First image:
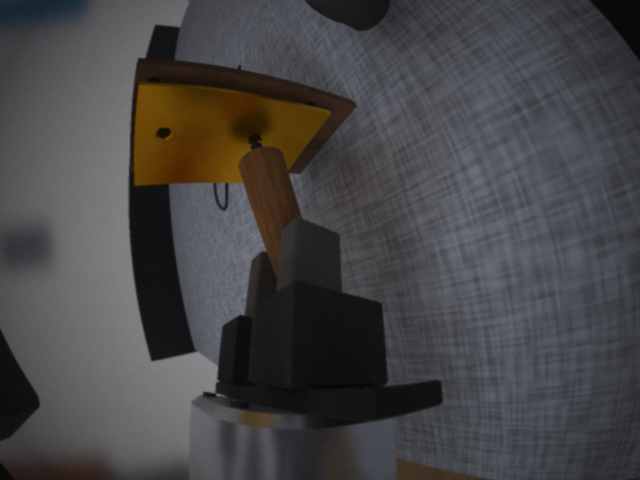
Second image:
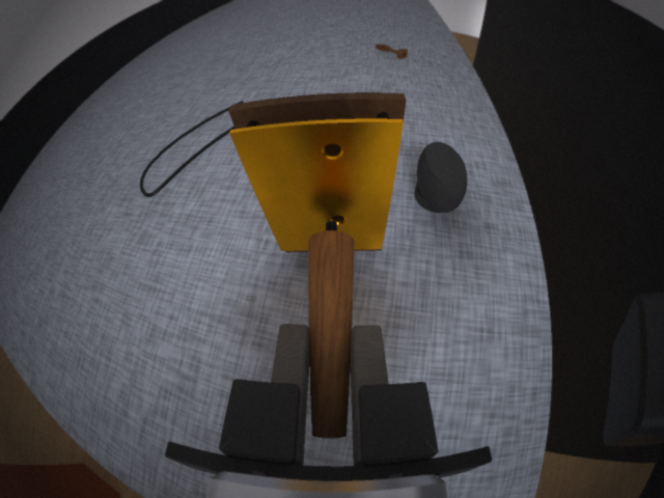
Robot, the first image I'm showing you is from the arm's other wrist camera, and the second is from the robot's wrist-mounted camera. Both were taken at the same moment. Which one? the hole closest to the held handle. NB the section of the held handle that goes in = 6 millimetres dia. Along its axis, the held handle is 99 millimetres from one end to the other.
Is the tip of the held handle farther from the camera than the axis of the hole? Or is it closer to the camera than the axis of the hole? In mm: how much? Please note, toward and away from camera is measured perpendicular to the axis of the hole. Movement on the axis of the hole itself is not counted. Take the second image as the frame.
1.9 mm farther

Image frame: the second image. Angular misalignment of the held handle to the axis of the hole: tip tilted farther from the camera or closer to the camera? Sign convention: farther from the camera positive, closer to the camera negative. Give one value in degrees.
0

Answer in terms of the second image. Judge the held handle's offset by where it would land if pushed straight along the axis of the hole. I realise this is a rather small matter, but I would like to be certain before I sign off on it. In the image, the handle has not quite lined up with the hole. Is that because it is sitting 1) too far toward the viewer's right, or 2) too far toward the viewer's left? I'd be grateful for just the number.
2

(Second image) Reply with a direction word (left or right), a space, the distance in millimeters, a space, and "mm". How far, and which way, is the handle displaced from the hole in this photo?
left 3.3 mm
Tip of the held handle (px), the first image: (256, 145)
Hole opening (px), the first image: (255, 139)
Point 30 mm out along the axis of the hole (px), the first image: (269, 187)
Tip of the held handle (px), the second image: (331, 223)
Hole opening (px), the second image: (338, 220)
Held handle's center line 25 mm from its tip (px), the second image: (330, 268)
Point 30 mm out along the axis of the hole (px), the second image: (337, 274)
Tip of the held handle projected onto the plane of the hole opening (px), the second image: (331, 222)
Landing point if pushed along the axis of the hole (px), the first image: (255, 144)
